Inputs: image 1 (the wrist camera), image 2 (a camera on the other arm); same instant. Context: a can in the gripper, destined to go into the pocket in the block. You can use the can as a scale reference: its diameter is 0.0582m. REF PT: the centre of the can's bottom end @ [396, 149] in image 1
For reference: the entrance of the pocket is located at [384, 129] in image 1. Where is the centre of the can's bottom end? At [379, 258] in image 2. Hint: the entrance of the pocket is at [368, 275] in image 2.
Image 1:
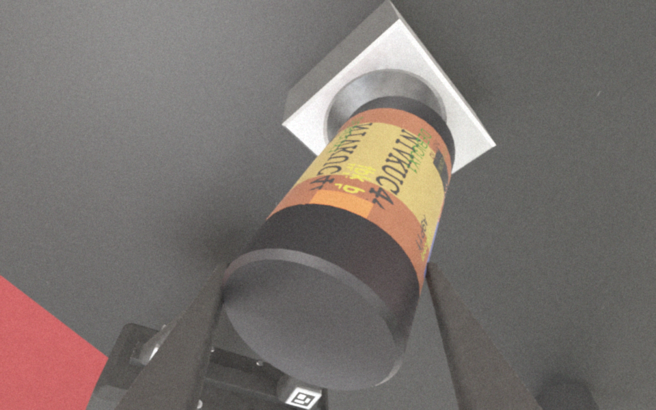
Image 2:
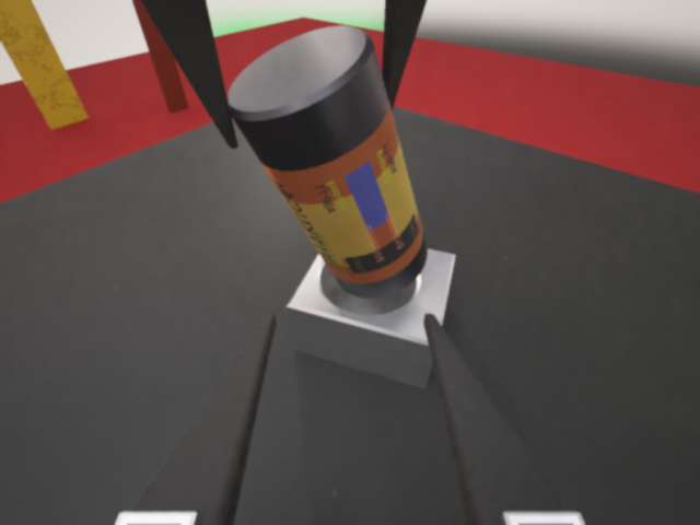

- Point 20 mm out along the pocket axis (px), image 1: [388, 148]
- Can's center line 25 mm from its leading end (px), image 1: [384, 173]
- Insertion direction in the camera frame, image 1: [0.00, -0.61, 0.79]
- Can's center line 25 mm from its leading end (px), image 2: [367, 232]
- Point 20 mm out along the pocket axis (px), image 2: [369, 251]
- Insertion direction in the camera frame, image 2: [0.00, 0.73, 0.69]
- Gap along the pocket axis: 14.9 mm
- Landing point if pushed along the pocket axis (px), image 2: [378, 276]
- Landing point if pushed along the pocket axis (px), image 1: [393, 136]

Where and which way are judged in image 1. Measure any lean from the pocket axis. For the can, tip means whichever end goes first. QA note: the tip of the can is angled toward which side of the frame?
Right

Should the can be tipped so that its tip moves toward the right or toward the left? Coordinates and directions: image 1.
Its tip should move toward the left.

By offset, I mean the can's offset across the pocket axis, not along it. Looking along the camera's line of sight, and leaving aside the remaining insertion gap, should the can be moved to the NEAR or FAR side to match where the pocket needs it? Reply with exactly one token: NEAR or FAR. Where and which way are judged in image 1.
NEAR

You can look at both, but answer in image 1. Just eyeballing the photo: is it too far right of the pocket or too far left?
It's too far right.

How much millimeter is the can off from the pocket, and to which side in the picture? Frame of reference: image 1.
3.6 mm to the right

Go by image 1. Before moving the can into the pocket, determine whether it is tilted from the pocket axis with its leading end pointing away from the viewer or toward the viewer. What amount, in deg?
8.0° away

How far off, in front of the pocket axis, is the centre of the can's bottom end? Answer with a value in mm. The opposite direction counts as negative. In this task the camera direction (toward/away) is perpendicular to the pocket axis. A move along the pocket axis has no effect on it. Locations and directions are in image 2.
0.3
